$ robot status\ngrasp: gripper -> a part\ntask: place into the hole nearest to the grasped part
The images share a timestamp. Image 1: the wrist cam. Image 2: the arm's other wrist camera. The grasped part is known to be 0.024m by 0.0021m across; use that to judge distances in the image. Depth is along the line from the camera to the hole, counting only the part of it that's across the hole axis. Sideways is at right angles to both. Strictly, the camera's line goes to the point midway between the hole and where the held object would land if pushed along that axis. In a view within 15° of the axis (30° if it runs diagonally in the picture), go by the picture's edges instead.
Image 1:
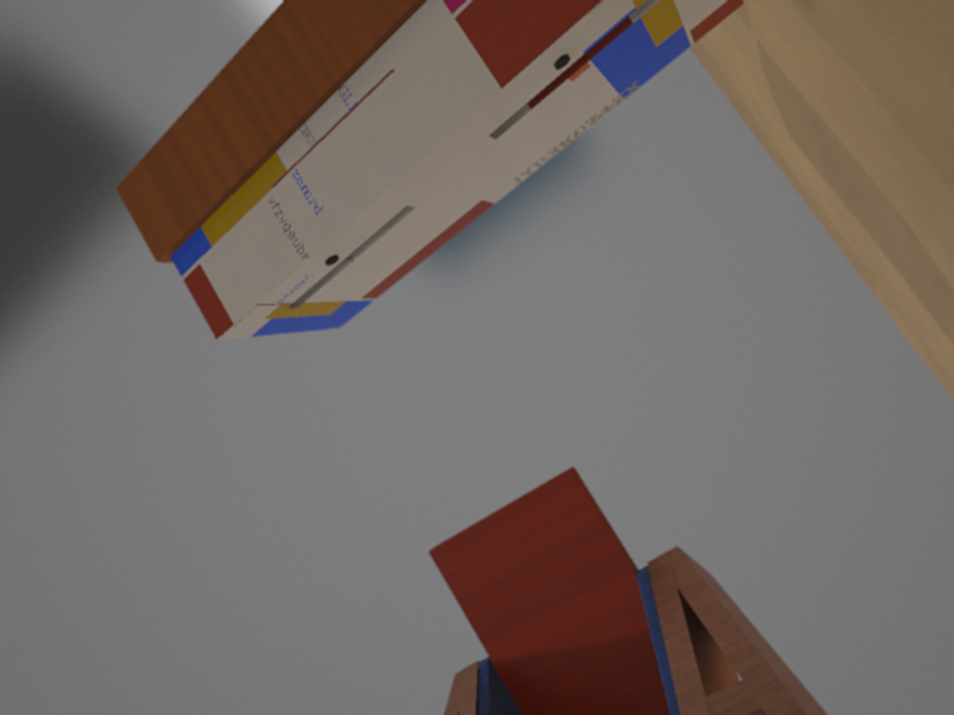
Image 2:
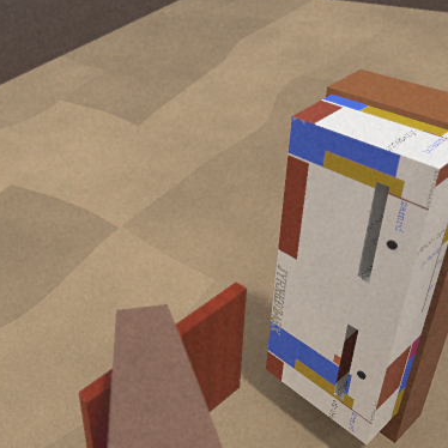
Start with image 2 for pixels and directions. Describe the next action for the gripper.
It's lined up and straight, so slide it straight in.
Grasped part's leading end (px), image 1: [497, 510]
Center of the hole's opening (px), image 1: [348, 260]
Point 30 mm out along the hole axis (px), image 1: [459, 444]
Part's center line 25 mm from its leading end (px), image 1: [601, 681]
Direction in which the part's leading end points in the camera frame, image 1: [-0.52, -0.84, 0.14]
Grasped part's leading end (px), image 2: [238, 336]
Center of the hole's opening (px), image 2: [372, 234]
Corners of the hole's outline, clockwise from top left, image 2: [376, 181], [389, 187], [368, 283], [357, 277]
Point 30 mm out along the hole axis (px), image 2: [276, 308]
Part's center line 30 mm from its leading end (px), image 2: [100, 442]
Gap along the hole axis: 40 mm
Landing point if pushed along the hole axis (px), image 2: [372, 234]
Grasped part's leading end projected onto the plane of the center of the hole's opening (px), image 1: [348, 260]
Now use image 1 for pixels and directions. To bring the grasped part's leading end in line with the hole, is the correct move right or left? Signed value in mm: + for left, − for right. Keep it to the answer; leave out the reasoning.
0
